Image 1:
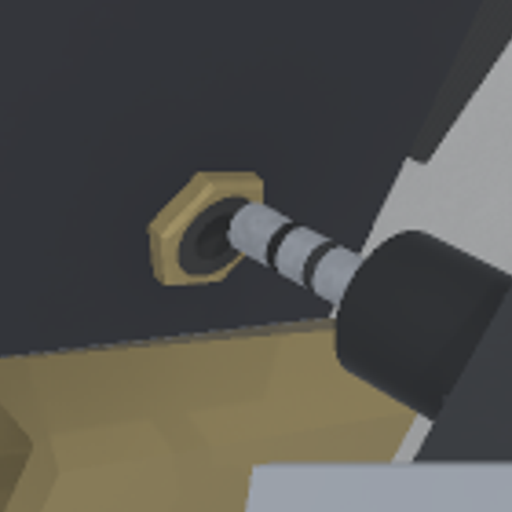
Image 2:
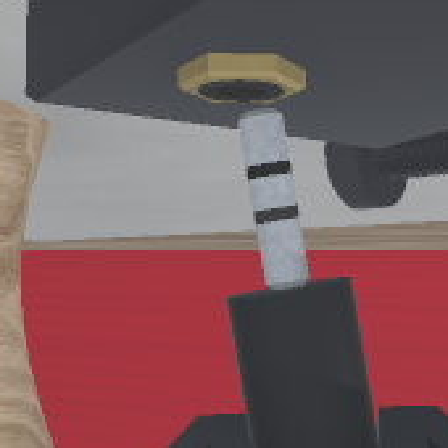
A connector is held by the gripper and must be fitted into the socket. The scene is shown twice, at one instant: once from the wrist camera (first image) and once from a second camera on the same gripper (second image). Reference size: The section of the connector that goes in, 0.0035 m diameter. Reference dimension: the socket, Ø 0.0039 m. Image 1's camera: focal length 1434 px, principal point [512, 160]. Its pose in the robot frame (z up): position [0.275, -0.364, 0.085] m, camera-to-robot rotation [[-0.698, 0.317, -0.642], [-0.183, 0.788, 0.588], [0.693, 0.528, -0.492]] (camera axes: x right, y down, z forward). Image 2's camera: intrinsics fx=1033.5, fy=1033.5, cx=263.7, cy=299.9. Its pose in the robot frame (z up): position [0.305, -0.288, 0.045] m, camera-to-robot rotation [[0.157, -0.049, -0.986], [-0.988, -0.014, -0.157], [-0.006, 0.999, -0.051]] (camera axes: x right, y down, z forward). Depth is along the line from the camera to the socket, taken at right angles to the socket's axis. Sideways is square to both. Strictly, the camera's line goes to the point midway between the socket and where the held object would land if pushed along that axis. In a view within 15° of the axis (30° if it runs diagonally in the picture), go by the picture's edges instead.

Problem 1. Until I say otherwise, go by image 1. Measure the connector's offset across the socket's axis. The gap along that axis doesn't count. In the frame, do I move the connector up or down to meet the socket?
down
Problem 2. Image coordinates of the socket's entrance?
[217, 236]
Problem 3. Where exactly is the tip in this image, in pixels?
[243, 223]
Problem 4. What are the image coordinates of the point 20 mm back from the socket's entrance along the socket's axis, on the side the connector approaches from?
[407, 414]
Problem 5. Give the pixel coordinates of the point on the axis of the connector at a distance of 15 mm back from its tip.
[402, 310]
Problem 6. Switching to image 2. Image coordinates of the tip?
[258, 110]
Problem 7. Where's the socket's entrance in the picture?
[241, 91]
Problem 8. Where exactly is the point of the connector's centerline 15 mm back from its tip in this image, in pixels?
[290, 300]
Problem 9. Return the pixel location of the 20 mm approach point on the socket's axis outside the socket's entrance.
[239, 351]
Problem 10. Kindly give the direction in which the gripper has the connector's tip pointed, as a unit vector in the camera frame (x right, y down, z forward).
[-0.17, -0.98, -0.06]
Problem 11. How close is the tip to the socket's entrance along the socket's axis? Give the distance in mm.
1.2 mm
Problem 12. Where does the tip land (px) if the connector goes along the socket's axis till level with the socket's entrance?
[258, 95]
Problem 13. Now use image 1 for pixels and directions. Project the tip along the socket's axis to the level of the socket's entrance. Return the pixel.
[233, 213]
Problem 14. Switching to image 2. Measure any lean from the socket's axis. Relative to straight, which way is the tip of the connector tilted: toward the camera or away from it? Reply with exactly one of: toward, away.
toward
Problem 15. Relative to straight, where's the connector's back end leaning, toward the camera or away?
It's leaning away from the camera.
